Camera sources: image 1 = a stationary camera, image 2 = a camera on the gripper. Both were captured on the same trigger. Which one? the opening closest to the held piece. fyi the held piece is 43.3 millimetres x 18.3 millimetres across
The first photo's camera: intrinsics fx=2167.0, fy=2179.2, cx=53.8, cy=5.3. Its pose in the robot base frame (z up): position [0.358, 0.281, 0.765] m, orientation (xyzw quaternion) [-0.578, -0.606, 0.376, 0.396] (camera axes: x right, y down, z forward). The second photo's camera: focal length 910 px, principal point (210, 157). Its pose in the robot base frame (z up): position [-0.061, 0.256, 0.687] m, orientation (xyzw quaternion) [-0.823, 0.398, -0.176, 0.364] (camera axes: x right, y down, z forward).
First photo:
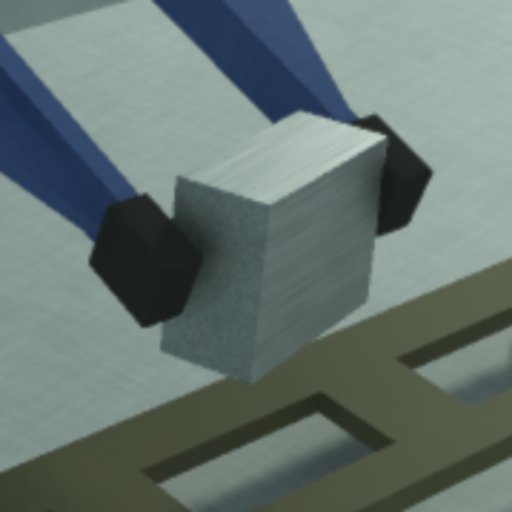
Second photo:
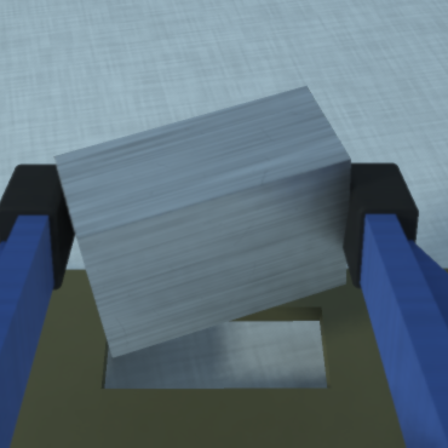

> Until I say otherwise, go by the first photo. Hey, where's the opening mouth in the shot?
(269, 456)
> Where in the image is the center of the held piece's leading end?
(267, 326)
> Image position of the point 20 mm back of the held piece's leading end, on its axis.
(278, 223)
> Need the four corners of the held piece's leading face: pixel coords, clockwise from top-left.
(159, 351), (281, 273), (367, 302), (250, 385)
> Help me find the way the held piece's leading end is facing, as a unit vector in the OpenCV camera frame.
[-0.07, 0.95, 0.31]
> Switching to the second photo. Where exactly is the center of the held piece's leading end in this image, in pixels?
(215, 281)
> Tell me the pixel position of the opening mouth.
(215, 346)
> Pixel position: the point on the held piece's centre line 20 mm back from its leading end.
(206, 210)
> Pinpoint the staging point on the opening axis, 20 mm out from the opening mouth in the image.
(216, 282)
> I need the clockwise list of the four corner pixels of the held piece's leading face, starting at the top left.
(90, 277), (307, 212), (345, 284), (112, 358)
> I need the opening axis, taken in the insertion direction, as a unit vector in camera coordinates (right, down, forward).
[0.00, 0.74, 0.67]
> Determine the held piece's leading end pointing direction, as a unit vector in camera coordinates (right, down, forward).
[0.08, 0.69, 0.72]
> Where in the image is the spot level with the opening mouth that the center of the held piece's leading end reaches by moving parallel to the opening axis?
(215, 362)
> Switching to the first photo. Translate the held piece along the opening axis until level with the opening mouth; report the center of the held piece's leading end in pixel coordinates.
(255, 445)
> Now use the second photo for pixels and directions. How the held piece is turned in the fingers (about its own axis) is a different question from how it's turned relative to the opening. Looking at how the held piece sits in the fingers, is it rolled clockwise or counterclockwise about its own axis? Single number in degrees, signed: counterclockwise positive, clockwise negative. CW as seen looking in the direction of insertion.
17
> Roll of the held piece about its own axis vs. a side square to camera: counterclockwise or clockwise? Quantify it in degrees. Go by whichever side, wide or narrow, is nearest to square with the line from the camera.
12° counterclockwise
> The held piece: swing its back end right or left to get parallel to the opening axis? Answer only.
right
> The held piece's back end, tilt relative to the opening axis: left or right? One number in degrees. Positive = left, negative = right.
5
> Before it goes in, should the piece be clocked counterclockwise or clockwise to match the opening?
clockwise
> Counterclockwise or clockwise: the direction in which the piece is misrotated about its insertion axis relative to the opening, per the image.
counterclockwise
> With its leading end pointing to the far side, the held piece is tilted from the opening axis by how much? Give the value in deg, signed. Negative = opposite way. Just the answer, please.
4
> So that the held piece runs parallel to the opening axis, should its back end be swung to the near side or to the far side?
far side
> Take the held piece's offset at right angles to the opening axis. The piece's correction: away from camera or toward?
Away from the camera.
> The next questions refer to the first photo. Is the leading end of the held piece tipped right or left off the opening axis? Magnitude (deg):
1° left
